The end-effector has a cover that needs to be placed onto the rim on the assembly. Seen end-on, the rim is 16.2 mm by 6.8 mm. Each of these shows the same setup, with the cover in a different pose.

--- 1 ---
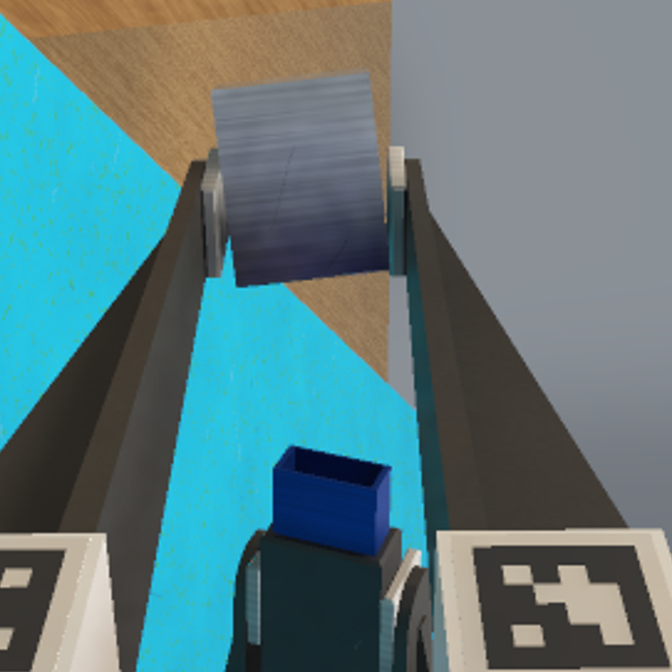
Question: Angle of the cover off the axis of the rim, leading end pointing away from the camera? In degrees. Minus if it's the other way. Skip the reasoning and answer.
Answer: -13
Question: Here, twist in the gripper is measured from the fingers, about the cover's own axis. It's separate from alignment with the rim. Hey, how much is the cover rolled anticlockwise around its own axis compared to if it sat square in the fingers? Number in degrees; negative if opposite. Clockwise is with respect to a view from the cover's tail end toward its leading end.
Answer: +1
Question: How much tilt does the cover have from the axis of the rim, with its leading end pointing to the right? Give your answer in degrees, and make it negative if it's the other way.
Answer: +7
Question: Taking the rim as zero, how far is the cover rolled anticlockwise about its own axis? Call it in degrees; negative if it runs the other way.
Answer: +21
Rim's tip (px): (332, 467)
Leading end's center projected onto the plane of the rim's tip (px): (313, 452)
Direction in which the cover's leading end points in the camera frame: [0.11, 0.98, 0.16]

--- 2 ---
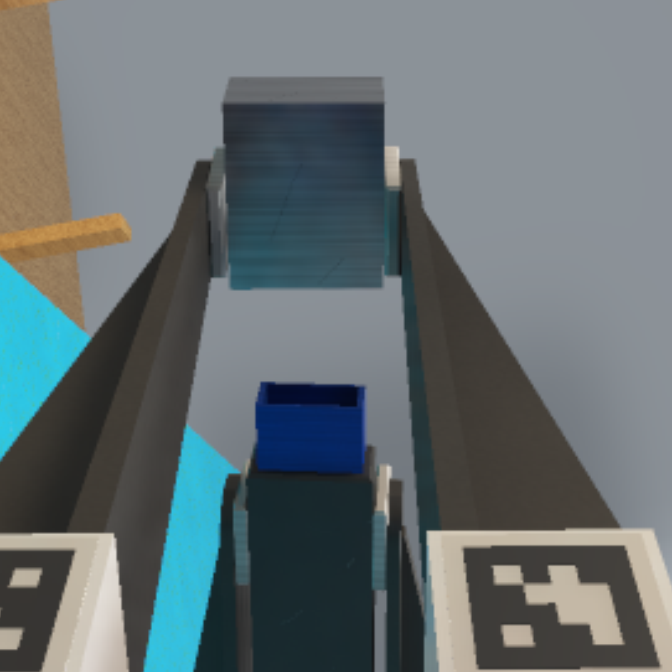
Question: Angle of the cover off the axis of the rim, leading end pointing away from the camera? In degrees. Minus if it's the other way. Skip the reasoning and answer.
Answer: 0
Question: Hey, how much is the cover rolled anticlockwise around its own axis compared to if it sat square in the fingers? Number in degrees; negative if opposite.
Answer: 0
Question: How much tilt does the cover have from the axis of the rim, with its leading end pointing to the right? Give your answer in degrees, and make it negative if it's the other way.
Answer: 0
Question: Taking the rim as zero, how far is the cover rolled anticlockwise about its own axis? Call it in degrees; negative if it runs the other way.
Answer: +4
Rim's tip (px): (311, 394)
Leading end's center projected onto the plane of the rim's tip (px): (310, 402)
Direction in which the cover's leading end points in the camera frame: [0.00, 0.93, 0.37]

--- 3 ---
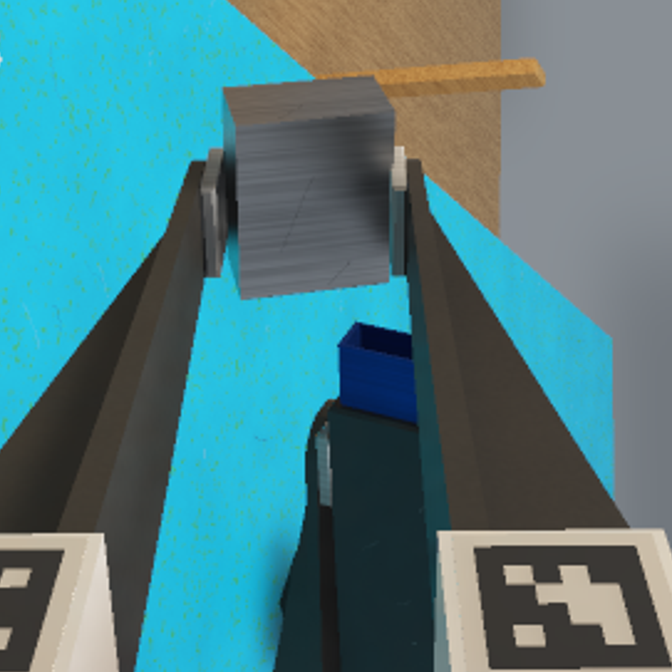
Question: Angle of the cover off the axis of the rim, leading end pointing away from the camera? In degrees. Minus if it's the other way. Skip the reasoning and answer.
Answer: +1
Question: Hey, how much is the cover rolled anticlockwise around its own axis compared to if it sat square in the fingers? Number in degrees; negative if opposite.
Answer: +13
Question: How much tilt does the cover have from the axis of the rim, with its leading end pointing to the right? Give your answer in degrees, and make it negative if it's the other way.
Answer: -3
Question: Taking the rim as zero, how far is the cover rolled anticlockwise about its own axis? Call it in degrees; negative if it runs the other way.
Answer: +37
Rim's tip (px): (394, 343)
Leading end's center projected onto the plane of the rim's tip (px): (311, 358)
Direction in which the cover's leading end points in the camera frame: [-0.02, 0.87, 0.49]

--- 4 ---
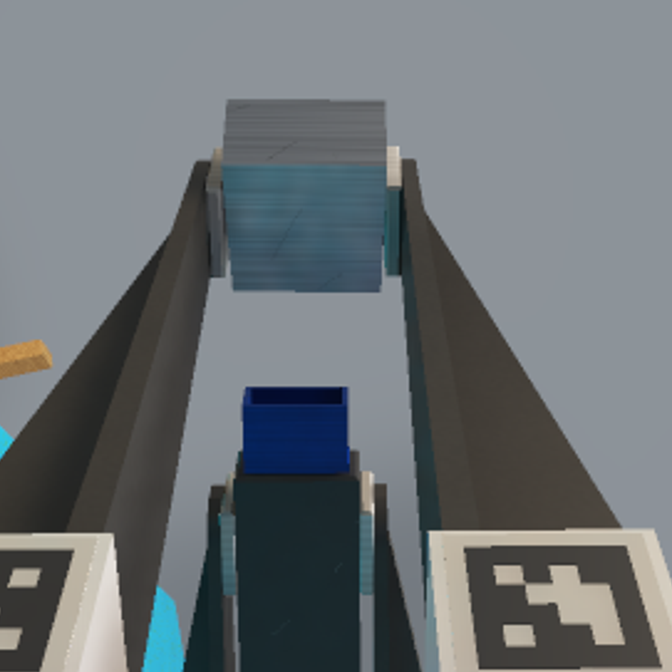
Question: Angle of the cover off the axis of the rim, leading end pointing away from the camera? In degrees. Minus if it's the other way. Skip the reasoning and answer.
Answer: +32
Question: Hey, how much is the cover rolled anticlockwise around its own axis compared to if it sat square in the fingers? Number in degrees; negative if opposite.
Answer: 0
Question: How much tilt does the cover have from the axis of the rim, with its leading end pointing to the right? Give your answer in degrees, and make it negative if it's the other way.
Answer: 0
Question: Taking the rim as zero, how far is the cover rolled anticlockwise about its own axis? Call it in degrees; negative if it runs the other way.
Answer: 0
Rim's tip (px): (296, 395)
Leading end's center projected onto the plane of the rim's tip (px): (310, 399)
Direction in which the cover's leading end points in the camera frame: [-0.01, 0.66, 0.75]

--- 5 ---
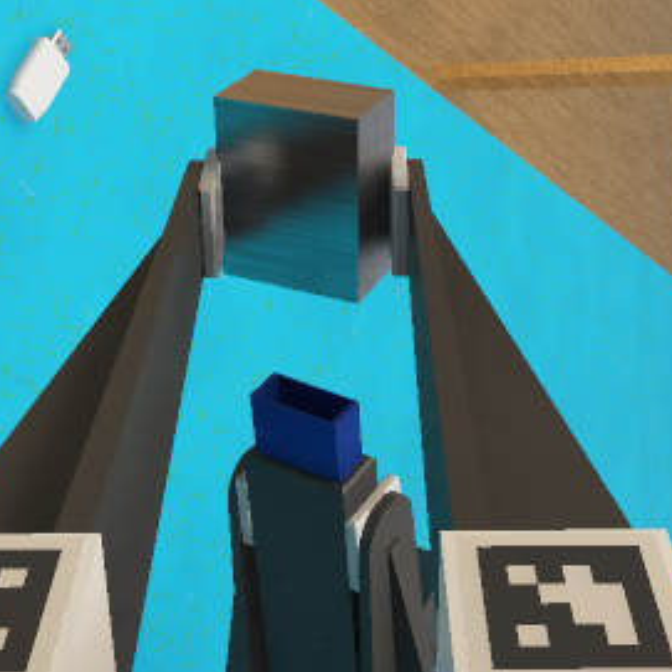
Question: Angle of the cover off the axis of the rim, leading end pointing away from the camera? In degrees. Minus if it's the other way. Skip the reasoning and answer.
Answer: -4
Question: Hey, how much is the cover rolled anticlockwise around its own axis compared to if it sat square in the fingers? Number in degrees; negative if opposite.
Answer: -25
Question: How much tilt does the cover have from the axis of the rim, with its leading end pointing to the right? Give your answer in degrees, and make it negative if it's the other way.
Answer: -3
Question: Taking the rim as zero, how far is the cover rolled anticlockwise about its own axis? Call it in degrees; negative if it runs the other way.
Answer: +8
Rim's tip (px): (303, 398)
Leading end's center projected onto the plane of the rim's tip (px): (320, 413)
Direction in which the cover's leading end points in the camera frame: [0.01, 0.91, 0.42]

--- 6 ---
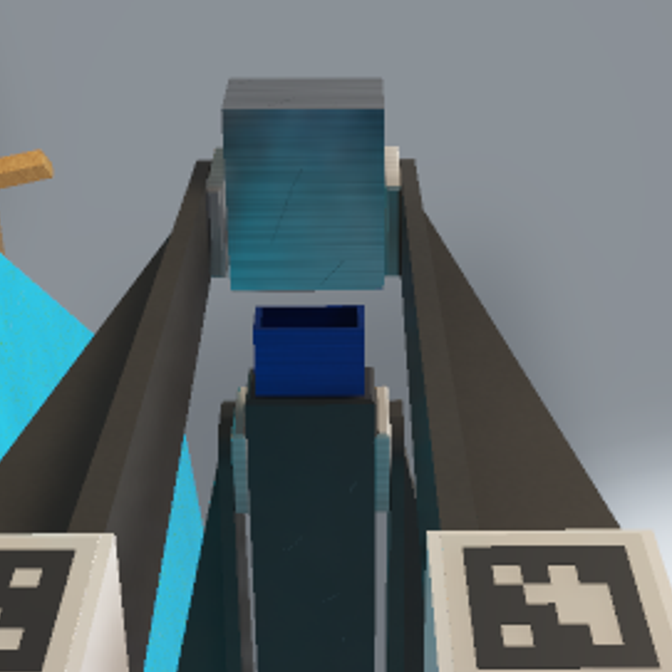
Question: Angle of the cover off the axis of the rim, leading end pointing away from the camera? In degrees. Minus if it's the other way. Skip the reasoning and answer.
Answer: 0
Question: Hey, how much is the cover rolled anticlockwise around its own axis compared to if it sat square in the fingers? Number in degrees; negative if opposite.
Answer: 0
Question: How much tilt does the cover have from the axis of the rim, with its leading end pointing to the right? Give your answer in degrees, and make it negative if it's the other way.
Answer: 0
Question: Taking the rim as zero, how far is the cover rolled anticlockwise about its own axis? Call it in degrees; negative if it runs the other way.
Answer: 0
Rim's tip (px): (309, 317)
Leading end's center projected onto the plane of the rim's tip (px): (309, 317)
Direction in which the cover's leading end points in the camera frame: [0.01, 0.91, 0.42]

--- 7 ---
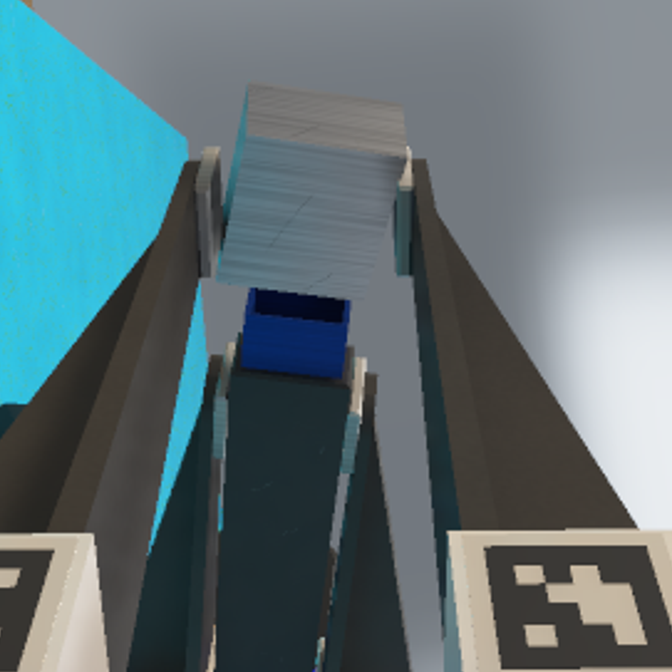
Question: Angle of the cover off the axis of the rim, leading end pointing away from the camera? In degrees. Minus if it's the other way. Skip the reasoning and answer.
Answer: +3
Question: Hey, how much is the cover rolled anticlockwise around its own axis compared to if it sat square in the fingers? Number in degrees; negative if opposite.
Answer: +2
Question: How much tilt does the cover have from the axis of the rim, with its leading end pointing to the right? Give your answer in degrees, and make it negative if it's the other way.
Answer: -7
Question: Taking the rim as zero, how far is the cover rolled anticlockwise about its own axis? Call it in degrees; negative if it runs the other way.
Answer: +7
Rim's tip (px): (298, 305)
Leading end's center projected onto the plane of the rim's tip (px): (284, 327)
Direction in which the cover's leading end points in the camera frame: [-0.21, 0.75, 0.63]

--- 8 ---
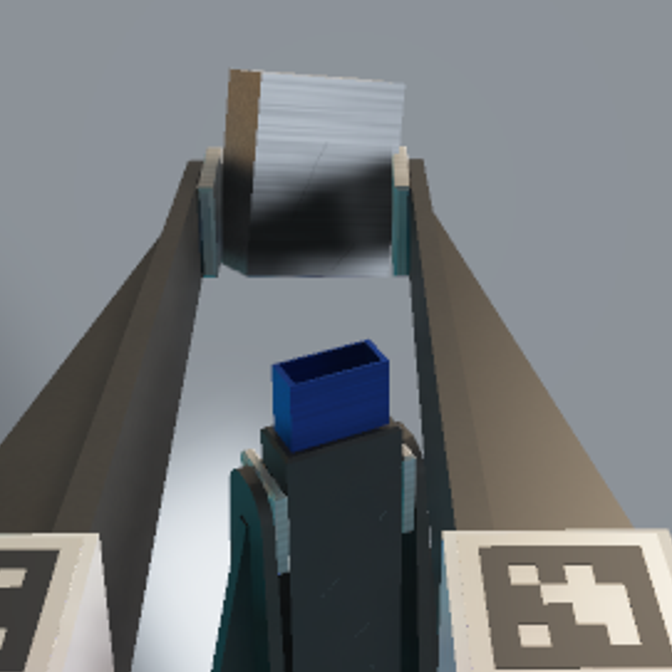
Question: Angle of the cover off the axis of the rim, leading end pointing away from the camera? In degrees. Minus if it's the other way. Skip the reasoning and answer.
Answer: -19
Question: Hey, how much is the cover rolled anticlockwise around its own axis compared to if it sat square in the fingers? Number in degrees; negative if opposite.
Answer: +26
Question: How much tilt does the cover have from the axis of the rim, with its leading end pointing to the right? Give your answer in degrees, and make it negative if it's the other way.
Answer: -6
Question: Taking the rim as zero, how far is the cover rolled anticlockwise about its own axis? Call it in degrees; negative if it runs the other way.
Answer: -1
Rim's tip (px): (330, 362)
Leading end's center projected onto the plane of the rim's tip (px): (303, 369)
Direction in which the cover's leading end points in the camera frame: [-0.08, 0.99, 0.10]
